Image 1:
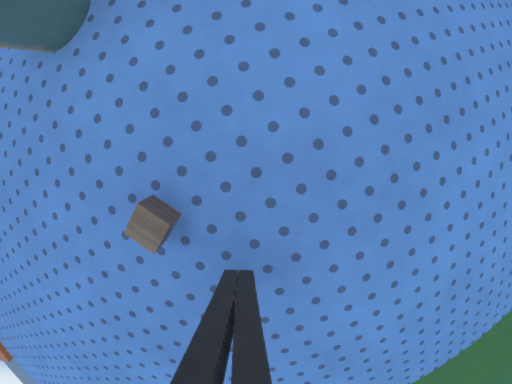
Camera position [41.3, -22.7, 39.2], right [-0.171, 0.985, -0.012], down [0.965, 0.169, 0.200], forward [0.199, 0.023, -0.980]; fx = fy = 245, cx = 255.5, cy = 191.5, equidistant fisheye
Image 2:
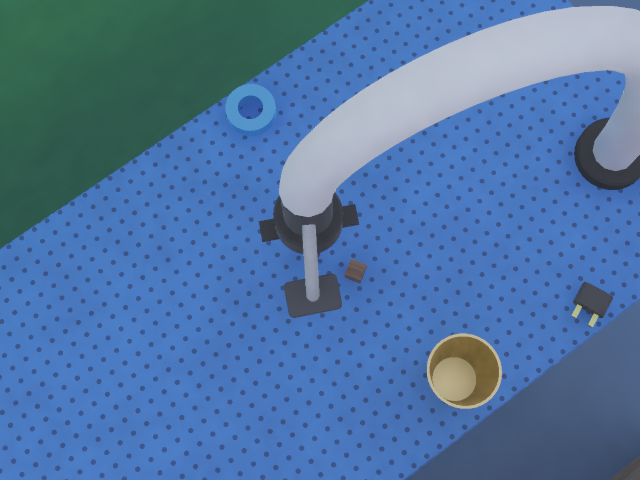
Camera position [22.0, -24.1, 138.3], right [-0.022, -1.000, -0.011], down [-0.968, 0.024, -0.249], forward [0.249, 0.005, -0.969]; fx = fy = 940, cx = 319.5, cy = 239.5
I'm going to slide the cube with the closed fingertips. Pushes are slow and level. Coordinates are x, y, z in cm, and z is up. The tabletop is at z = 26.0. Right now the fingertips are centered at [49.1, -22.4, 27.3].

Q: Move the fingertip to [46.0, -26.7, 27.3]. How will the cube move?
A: It slides, and turns counterclockwise by about 35° (seen from above).
